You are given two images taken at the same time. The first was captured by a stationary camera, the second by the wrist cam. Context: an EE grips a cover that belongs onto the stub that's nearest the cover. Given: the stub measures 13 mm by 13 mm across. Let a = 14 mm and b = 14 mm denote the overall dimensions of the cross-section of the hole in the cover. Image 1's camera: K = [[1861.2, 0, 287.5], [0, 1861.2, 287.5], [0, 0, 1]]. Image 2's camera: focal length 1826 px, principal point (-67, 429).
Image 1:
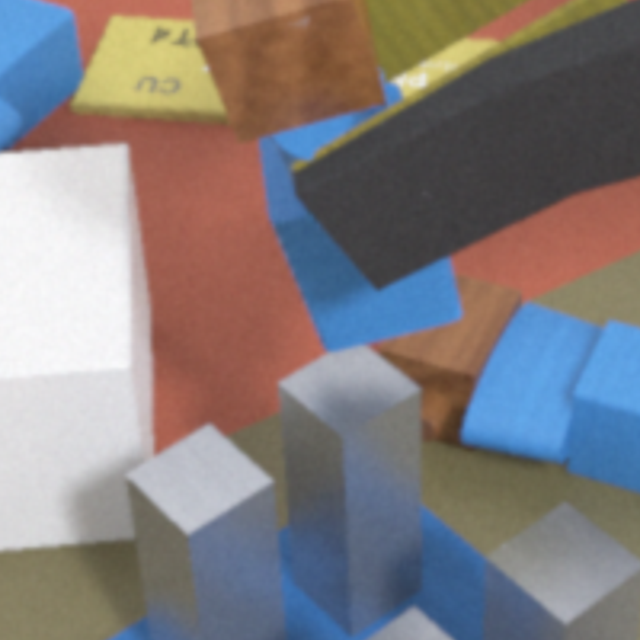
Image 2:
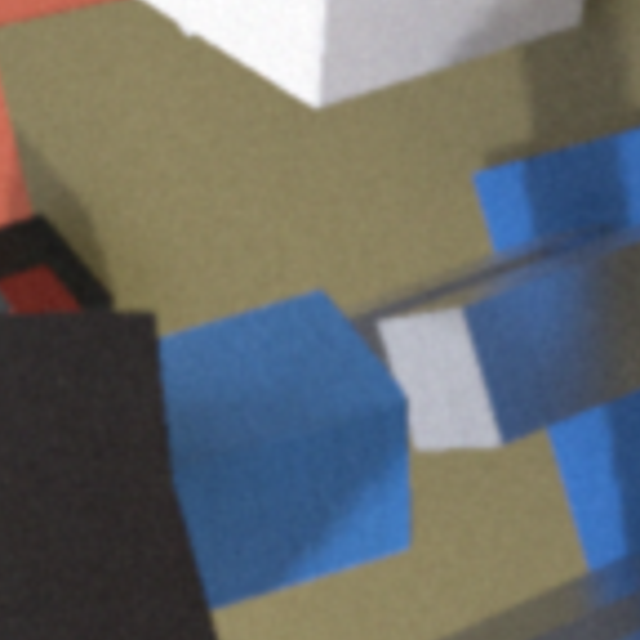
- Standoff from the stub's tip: 12.9 mm
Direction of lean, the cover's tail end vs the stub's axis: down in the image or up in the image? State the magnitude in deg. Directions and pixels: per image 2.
Up, 4 degrees
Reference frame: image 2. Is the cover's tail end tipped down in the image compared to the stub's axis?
No
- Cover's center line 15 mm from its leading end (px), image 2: (205, 467)
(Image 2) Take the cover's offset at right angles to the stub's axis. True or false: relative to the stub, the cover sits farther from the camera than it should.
False
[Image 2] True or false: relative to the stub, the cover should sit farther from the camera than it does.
True
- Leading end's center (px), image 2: (365, 417)
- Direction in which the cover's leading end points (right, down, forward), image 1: [0.27, 0.63, 0.73]
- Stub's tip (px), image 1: (349, 385)
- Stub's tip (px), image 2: (438, 381)
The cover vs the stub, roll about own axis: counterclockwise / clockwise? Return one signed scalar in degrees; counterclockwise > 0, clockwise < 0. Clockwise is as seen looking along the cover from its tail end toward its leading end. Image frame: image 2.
-34
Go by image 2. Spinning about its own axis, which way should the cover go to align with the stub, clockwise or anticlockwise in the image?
It should go anticlockwise.
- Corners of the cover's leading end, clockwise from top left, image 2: (320, 282), (410, 395), (412, 554), (327, 436)
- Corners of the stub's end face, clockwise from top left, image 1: (278, 383), (355, 337), (420, 388), (343, 437)
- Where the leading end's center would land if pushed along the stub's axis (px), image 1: (386, 360)
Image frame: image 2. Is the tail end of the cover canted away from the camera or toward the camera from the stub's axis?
Away
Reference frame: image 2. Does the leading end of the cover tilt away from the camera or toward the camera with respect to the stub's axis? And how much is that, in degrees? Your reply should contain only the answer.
Toward, 14 degrees
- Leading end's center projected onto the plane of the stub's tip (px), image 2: (481, 372)
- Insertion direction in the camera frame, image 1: [0.05, 0.75, 0.66]
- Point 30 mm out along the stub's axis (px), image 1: (342, 203)
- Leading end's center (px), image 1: (384, 285)
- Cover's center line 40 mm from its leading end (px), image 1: (301, 56)
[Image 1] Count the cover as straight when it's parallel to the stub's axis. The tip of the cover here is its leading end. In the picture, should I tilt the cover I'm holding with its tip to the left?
Yes
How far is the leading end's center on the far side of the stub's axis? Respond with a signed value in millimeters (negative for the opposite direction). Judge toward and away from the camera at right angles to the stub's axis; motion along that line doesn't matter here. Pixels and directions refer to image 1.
4.6
